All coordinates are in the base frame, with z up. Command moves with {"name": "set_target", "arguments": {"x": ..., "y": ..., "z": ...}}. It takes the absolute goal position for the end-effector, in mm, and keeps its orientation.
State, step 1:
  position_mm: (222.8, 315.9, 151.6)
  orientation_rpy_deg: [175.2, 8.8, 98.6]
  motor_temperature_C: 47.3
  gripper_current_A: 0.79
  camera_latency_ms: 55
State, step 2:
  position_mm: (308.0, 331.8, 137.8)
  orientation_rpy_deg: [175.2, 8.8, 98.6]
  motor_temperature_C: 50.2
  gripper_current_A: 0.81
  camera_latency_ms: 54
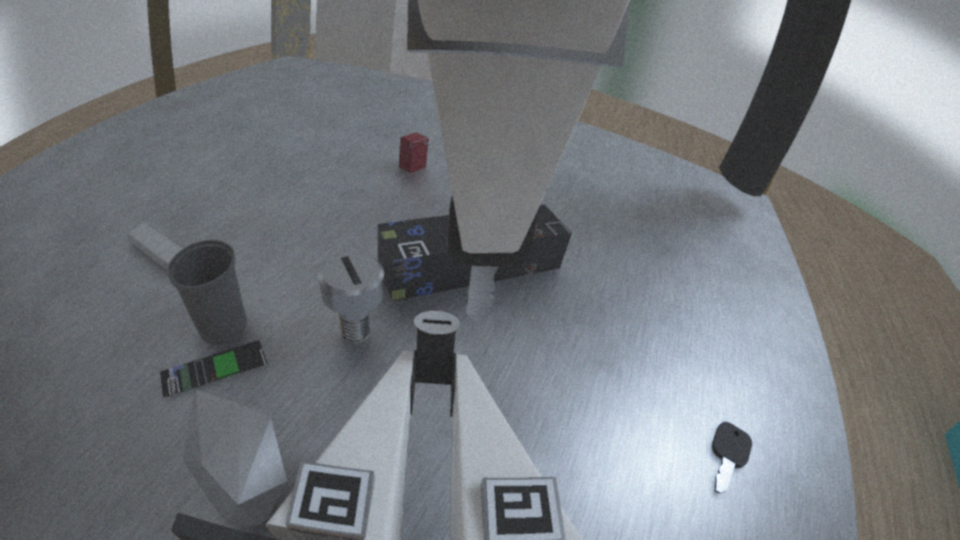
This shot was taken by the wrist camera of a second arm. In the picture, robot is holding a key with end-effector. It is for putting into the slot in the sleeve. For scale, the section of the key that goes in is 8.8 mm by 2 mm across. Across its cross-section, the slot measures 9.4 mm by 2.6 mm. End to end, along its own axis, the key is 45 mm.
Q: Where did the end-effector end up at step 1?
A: (222.8, 315.9, 151.6)
